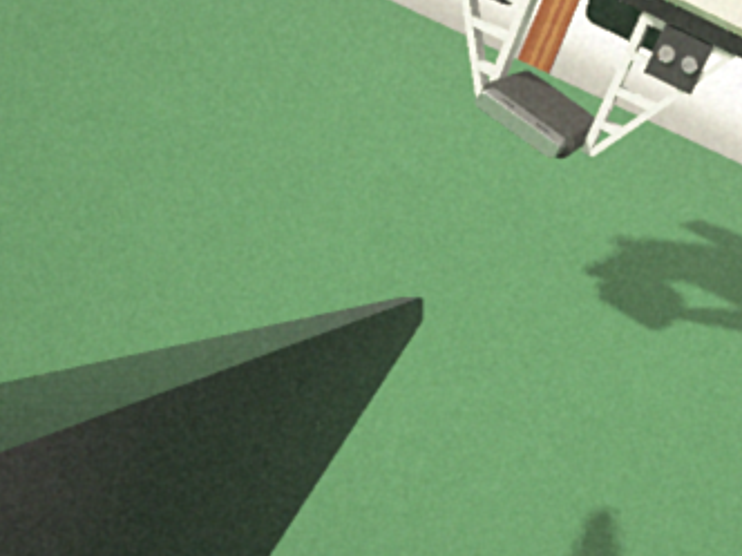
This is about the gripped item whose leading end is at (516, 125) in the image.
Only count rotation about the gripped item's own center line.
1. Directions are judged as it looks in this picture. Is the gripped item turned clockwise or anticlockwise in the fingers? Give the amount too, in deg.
Clockwise, 9.2°
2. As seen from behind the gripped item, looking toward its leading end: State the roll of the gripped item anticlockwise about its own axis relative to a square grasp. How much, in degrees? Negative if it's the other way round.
9.2
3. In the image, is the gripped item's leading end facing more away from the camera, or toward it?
Toward
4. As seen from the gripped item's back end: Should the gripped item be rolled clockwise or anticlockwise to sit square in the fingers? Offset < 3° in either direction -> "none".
Clockwise
